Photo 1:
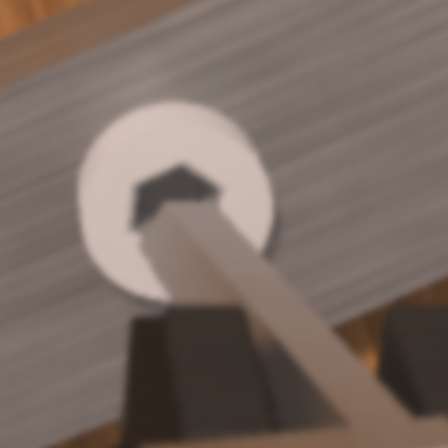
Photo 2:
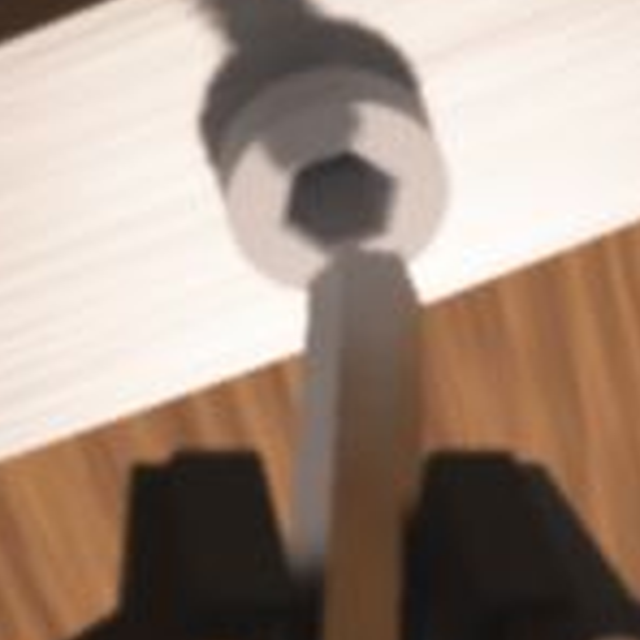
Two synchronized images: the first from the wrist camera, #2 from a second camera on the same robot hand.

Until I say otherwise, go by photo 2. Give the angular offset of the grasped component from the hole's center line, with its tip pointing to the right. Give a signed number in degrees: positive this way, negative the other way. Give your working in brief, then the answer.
Tip at (364, 285)
30 mm back along its center line: (357, 532)
If it were straight, that would be at (434, 520)
The difference has a component of 78.1 px to the left
At about 14.07 px/mm, that's 78.1 / 14.07 = 5.6 mm
Its back end leans asin(5.6 / 30) = 11° that way, so its tip points to the right
Final answer: 11

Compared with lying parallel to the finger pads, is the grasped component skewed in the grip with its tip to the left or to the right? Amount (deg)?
10° right

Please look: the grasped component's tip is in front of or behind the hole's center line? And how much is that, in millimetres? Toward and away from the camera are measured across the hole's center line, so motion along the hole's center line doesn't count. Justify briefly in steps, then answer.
Photo 2: tip at (364, 285), hole at (339, 202)
Photo 1: tip at (183, 239), hole at (177, 213)
Let g be the gap along the axis, d the offset away from photo 2's camera, and s the offset to the right in photo 2
s ≈ 0.0 mm
In photo 2 it looks 7.3 mm out along the axis: 0.55 g + 0.84 d = 7.3
In photo 1 it looks 2.6 mm out along the axis: 0.4 g - 0.91 d + 0.06 s = 2.6
Solving: g = 10.6 mm, d = 1.8 mm
Final answer: 1.8 mm behind
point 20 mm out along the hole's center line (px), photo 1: (200, 297)
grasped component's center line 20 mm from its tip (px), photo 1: (249, 320)
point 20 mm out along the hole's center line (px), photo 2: (379, 333)
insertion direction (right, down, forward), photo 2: [-0.04, -0.50, 0.87]
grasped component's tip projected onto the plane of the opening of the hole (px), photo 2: (344, 218)
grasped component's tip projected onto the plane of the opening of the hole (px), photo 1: (172, 198)

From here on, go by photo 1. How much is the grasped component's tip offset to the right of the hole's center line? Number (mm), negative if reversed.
-0.1
